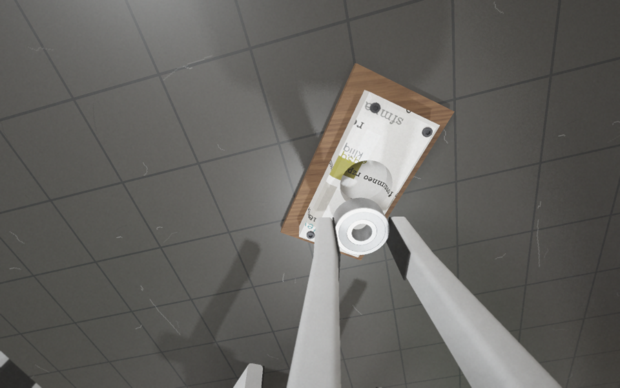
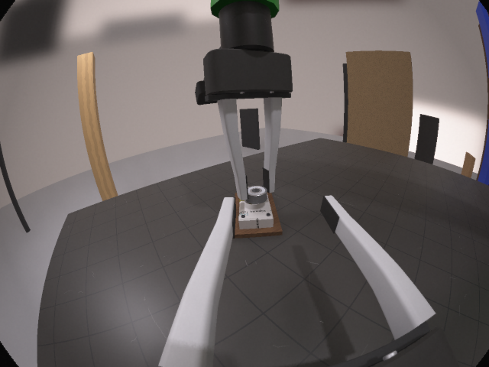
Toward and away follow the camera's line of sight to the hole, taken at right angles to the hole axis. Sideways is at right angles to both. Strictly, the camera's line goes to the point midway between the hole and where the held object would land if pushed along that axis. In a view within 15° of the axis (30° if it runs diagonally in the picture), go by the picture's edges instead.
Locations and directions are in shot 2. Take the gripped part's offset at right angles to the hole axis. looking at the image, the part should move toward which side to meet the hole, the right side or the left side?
the left side

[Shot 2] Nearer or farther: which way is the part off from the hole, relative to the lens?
Nearer

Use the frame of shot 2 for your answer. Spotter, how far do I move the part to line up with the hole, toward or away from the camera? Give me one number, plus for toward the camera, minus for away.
-17 mm

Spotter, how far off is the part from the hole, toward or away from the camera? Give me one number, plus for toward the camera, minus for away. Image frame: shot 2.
+17 mm
